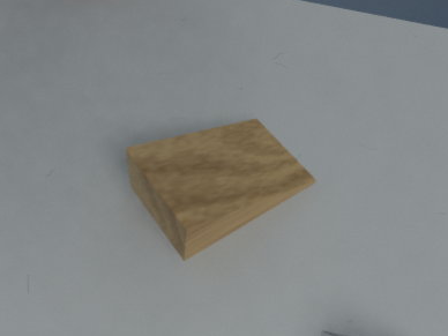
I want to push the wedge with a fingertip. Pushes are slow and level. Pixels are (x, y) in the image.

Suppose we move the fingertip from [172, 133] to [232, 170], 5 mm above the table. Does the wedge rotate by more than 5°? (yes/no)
yes
